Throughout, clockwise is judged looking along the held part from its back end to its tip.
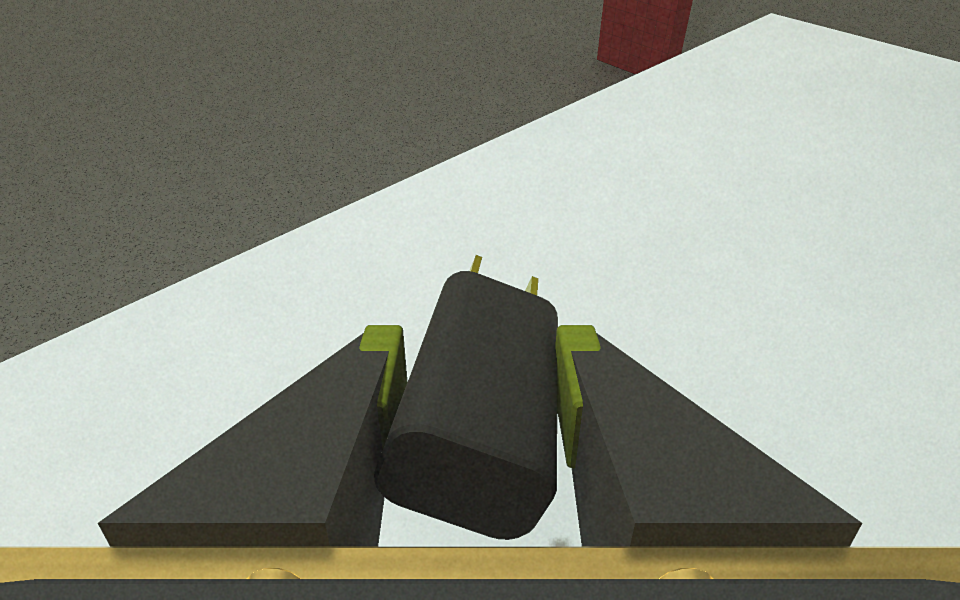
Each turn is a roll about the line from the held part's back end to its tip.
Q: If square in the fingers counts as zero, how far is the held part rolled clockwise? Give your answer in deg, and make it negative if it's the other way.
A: 20
